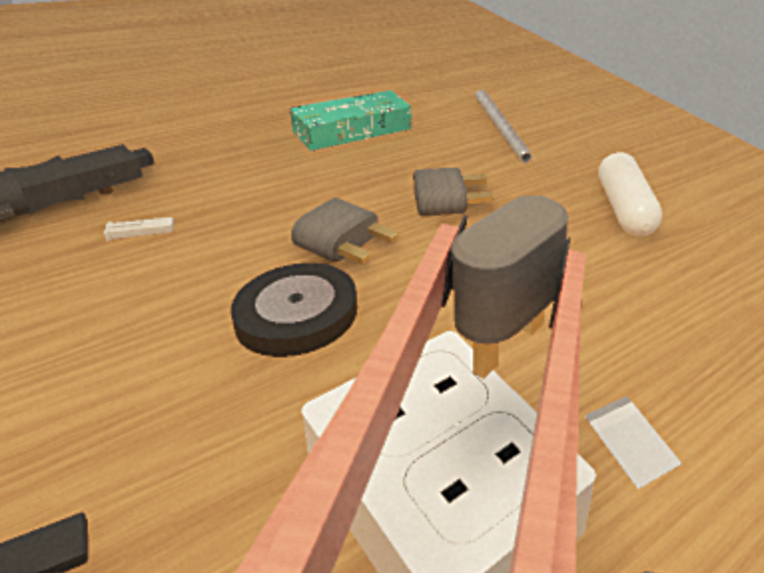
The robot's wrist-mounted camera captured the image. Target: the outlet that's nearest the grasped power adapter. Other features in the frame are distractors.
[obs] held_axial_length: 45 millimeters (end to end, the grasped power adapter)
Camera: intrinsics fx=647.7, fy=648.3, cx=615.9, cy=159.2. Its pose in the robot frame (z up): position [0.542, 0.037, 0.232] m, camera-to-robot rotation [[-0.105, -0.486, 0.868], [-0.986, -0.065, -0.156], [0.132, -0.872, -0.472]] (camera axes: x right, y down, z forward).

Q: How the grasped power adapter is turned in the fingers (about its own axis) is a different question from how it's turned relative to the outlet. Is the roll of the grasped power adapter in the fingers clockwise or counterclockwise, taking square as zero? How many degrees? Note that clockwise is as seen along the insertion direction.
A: clockwise, 29°

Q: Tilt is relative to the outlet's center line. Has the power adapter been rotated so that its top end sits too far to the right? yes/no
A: no

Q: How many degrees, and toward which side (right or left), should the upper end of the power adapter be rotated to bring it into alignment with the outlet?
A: 2° to the right

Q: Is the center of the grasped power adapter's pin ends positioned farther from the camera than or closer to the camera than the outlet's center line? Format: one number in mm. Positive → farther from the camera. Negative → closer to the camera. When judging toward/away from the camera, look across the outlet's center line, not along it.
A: 2

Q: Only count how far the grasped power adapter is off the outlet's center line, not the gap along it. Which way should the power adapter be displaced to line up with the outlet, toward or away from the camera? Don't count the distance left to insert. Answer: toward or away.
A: toward

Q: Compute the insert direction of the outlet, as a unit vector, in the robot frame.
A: [0.00, 0.00, -1.00]
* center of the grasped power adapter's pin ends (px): x=510, y=348
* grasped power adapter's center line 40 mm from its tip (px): x=512, y=240

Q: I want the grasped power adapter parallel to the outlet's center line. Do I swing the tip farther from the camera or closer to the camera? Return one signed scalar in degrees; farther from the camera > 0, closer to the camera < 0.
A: 0
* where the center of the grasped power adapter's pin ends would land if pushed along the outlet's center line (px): x=501, y=466

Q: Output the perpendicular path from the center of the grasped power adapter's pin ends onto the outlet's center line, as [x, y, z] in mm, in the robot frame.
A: [-1.6, 6.4, 0.0]

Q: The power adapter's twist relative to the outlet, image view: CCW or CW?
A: CCW
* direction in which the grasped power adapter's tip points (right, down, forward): [-0.09, 0.88, 0.47]
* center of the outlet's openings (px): x=482, y=471

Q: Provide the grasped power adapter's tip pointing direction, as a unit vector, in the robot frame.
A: [-0.01, -0.04, -1.00]
